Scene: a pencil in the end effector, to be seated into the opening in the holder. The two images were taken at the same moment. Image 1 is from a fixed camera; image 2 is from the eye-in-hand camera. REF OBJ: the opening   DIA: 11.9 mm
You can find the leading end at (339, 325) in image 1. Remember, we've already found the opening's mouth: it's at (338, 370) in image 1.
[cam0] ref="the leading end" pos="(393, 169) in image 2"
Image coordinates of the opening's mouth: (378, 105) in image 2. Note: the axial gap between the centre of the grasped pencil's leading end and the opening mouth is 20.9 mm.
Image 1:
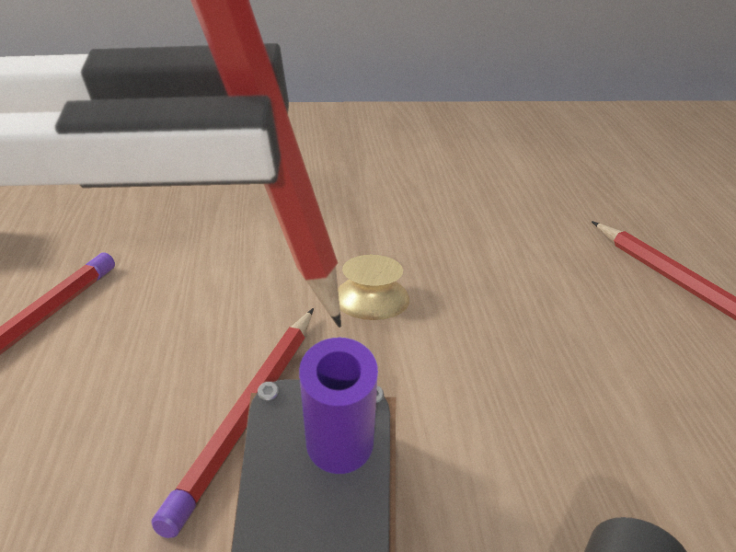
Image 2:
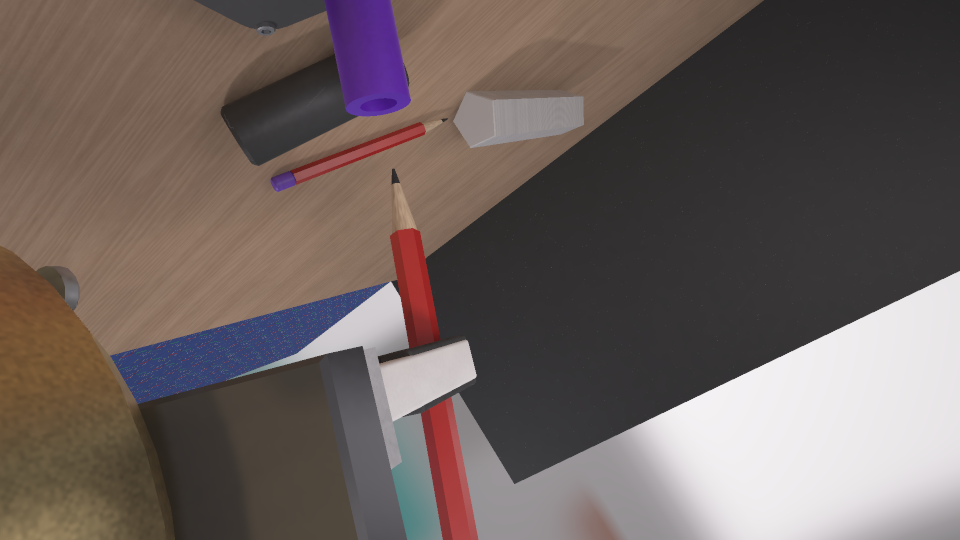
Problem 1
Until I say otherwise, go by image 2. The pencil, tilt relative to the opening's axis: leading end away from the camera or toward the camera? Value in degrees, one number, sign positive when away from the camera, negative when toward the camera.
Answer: 14
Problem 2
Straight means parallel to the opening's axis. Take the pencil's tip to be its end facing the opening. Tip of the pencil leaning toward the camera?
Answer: No
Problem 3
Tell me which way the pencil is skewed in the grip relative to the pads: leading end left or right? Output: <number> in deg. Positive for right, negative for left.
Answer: 0
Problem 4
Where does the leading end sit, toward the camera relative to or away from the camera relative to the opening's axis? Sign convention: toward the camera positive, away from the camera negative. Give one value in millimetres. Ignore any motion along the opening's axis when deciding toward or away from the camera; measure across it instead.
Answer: -0.2
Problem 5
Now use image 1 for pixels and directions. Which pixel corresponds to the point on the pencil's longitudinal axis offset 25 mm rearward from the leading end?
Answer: (314, 256)
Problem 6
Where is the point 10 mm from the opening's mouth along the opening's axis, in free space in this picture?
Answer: (338, 350)
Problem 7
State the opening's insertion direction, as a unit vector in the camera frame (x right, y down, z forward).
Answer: [-0.03, 0.60, 0.80]
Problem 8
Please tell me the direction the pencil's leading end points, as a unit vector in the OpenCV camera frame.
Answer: [0.19, 0.66, 0.73]
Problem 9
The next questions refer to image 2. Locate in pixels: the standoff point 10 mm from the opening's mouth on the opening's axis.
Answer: (384, 135)
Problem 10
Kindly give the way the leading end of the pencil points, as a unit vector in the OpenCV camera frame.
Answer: [-0.20, -0.95, 0.24]
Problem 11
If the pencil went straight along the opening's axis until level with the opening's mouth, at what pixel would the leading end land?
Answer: (380, 105)
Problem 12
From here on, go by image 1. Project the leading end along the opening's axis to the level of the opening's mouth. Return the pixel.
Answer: (340, 369)
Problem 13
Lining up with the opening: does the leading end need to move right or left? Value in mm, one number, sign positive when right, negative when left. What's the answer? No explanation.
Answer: -0.4
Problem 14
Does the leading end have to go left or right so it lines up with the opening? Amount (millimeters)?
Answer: 0.4 mm left
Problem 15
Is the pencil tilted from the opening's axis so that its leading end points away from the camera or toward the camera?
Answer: Toward
